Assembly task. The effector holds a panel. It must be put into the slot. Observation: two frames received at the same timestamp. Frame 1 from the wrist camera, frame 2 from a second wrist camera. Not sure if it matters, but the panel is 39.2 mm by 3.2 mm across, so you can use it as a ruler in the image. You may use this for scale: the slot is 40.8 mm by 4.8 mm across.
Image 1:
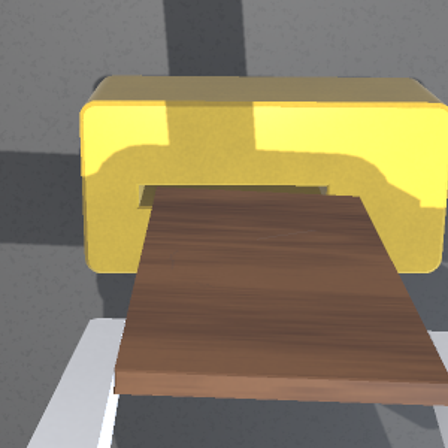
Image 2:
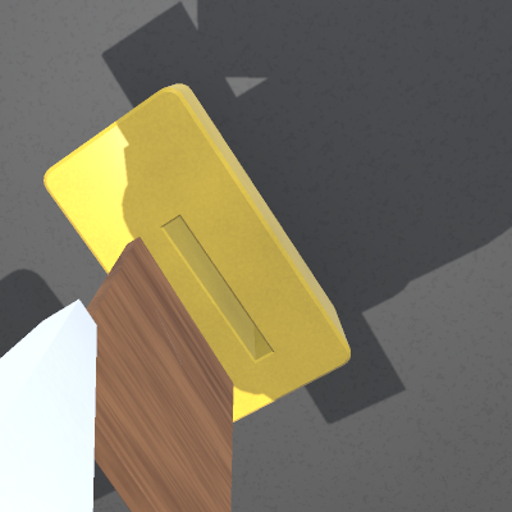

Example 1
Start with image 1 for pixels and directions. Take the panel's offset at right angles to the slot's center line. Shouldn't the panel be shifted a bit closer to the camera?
No

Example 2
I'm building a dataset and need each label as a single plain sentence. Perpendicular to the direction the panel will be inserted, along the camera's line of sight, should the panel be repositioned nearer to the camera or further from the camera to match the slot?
It should be repositioned further from the camera.

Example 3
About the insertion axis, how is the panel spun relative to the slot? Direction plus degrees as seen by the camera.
CW 3°

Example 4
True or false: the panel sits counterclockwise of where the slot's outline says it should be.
False.

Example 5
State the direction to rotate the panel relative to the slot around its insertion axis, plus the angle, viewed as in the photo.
counterclockwise, 3°

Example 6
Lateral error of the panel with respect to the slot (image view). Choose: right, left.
Right

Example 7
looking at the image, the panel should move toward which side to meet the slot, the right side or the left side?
the left side

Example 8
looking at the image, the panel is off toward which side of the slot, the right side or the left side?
the right side
